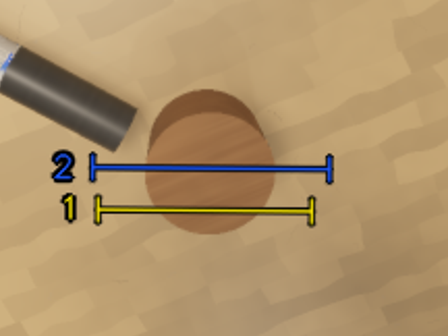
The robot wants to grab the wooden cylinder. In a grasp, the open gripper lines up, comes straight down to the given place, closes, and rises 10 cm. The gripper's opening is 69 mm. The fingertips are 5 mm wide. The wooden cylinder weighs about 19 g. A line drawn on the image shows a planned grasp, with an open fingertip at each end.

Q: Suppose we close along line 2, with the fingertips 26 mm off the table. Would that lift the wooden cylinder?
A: Yes.
